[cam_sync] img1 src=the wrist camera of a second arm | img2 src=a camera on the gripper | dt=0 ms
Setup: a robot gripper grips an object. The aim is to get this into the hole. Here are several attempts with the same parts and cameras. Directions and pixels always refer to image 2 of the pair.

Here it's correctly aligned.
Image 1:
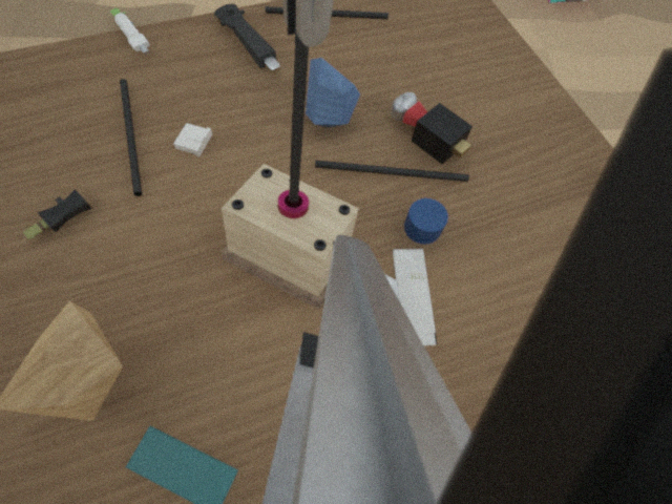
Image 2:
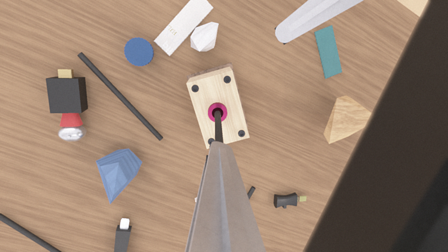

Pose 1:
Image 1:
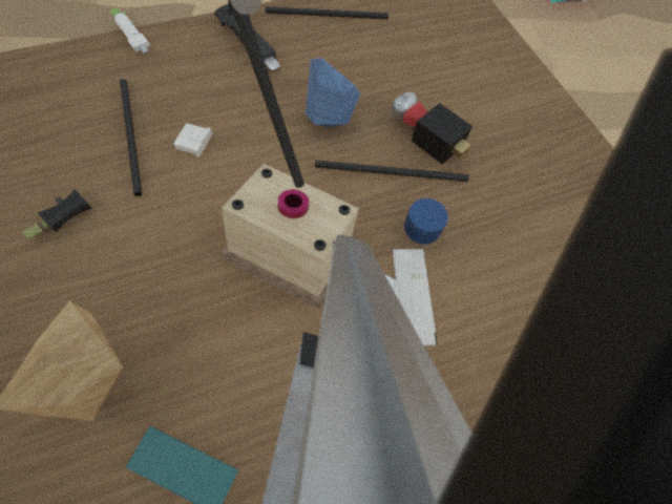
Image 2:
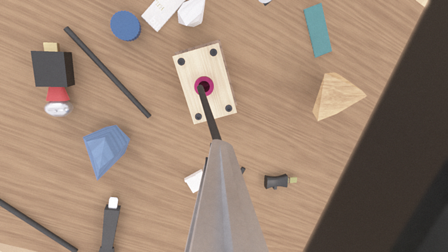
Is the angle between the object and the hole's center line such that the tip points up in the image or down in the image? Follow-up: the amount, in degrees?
up, 14°
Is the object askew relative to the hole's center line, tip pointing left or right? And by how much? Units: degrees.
left, 10°
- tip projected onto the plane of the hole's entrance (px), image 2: [200, 85]

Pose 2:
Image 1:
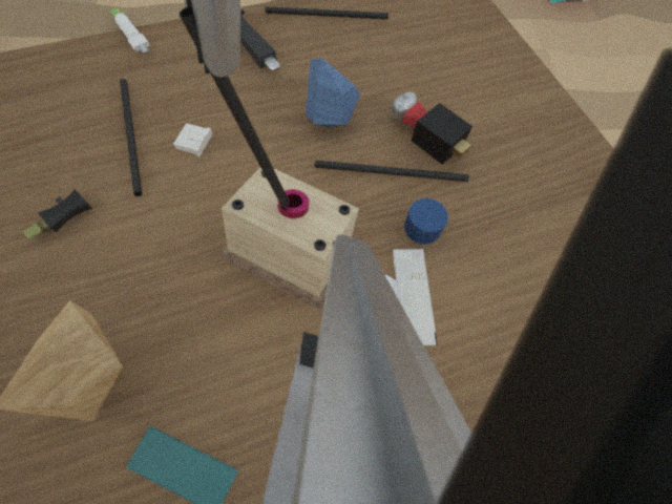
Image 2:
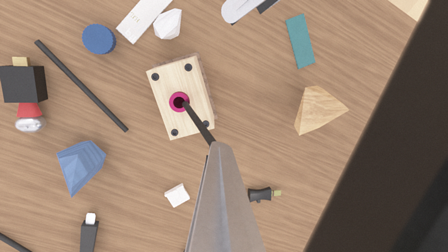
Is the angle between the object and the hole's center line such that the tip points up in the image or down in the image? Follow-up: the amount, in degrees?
up, 6°
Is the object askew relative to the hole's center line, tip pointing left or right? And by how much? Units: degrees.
left, 18°
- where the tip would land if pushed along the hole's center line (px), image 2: [185, 103]

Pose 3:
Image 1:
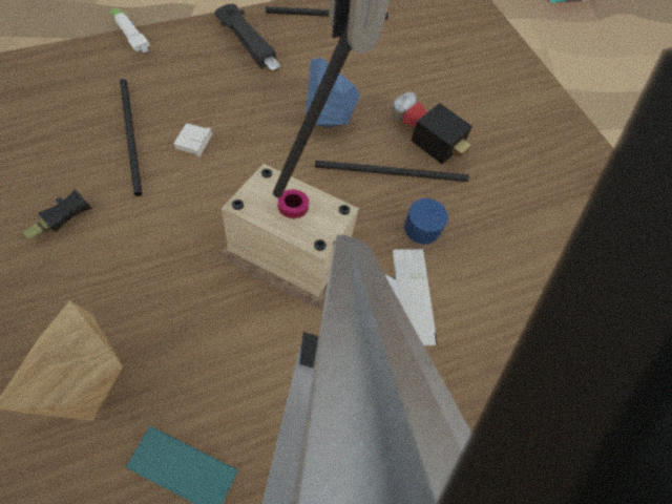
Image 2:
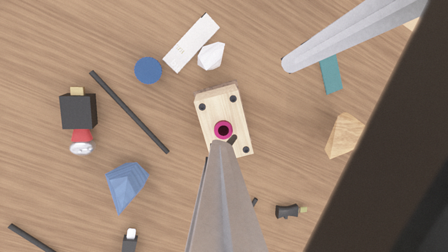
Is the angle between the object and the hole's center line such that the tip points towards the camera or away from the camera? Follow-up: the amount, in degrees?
away, 14°
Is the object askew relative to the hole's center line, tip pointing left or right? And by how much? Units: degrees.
right, 8°
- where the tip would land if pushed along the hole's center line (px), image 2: [233, 133]

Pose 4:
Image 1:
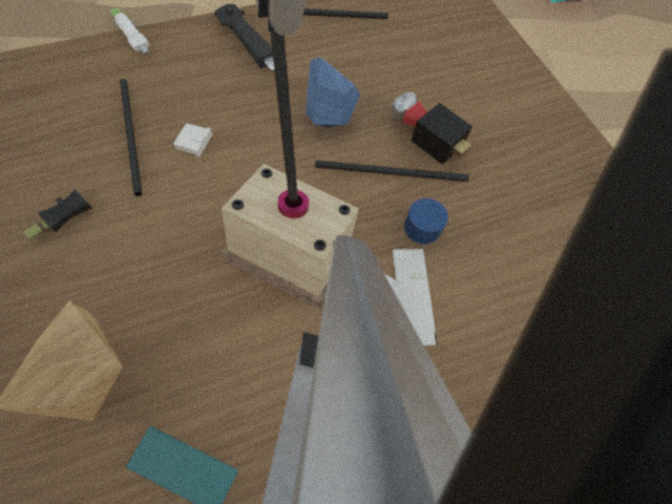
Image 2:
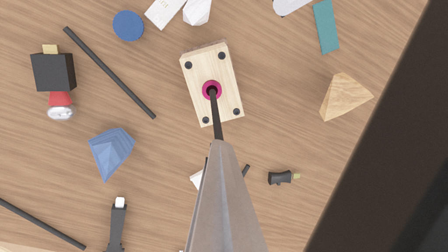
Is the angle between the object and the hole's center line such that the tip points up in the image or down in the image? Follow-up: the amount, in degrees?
up, 7°
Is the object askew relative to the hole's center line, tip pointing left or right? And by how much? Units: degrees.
left, 2°
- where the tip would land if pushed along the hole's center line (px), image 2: [212, 91]
